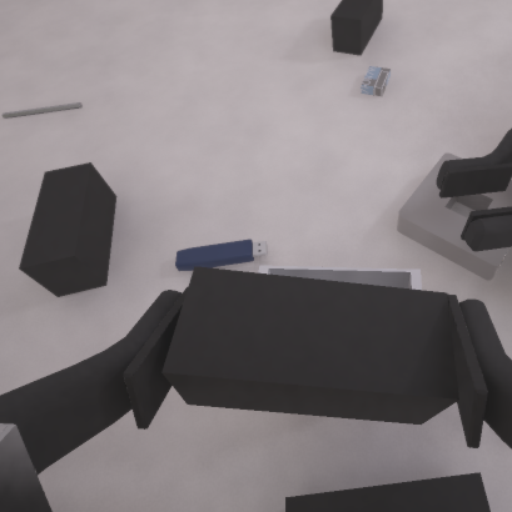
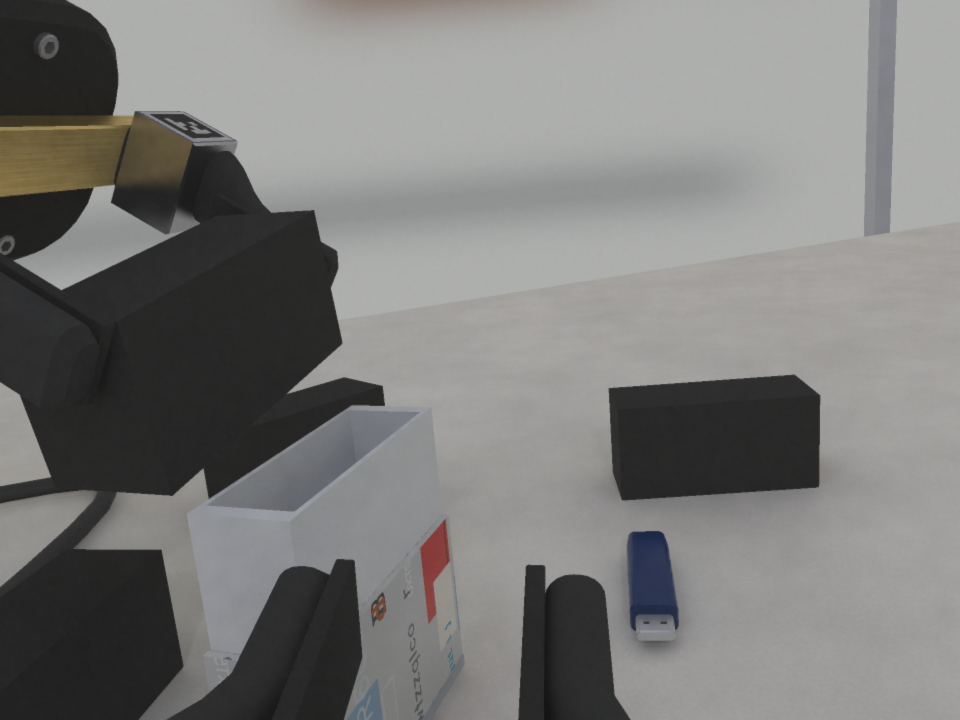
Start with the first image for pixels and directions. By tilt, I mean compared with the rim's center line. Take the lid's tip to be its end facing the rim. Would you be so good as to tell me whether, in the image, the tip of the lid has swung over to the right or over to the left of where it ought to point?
It has swung 9.3° over to the left.
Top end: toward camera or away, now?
toward
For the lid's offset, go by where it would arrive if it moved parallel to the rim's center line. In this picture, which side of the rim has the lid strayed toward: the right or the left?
It has strayed toward the left.
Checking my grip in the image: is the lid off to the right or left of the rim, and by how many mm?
Left, 12.0 mm
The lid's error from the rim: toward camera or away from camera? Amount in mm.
Toward camera, 22.6 mm.
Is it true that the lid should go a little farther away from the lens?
Yes
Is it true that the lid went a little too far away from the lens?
No
